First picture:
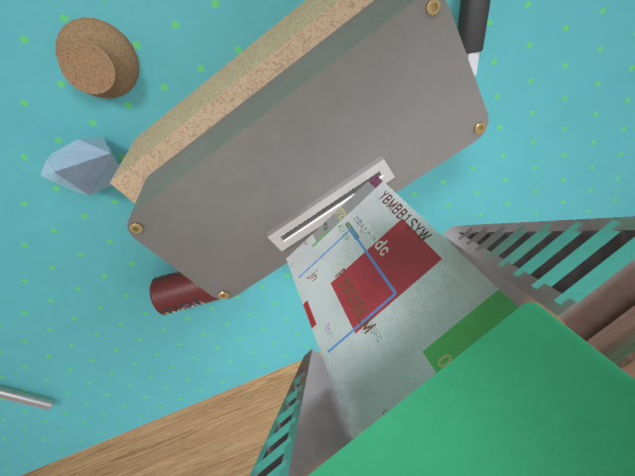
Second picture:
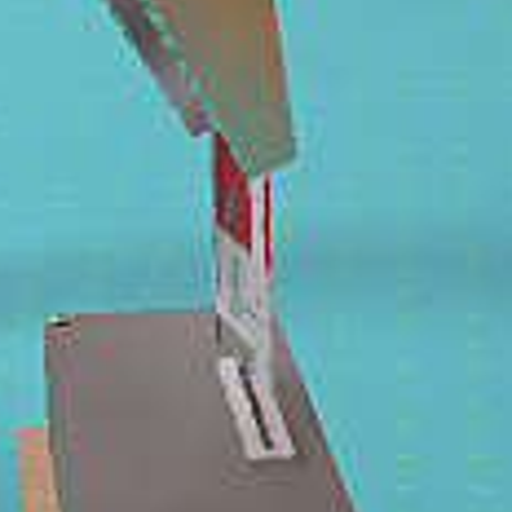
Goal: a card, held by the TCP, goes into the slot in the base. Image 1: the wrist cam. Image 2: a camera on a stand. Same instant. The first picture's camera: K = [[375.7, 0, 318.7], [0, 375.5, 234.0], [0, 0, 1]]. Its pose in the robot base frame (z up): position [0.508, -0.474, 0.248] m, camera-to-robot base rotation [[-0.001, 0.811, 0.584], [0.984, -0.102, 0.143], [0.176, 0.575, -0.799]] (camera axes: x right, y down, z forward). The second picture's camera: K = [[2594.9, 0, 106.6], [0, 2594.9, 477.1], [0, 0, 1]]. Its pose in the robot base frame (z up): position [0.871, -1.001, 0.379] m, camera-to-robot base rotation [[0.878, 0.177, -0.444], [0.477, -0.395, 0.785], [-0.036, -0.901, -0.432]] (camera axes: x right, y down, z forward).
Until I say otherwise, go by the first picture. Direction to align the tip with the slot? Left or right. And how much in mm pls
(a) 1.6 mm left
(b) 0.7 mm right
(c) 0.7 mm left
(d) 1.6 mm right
d
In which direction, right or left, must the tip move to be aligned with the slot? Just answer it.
right
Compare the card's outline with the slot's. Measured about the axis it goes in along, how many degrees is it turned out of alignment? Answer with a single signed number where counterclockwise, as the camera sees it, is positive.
+7 degrees
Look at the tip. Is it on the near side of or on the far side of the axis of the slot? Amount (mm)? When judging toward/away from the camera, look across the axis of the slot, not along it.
2.4 mm to the near side
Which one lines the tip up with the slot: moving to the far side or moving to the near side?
far side
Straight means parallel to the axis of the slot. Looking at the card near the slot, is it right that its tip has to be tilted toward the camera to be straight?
Yes
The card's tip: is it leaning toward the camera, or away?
away
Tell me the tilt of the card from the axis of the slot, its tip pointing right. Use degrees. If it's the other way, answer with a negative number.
-7
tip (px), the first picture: (330, 217)
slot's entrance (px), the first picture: (330, 207)
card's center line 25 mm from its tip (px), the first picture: (349, 248)
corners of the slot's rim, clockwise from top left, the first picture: (280, 238), (379, 172), (382, 175), (283, 241)
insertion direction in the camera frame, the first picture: [-0.18, -0.58, 0.80]
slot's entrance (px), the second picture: (255, 405)
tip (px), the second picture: (244, 368)
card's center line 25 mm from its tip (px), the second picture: (241, 274)
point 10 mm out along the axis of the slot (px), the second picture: (254, 369)
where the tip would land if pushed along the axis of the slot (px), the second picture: (245, 407)
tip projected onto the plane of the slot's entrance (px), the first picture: (325, 204)
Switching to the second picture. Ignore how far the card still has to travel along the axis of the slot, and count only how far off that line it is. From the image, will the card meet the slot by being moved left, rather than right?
No
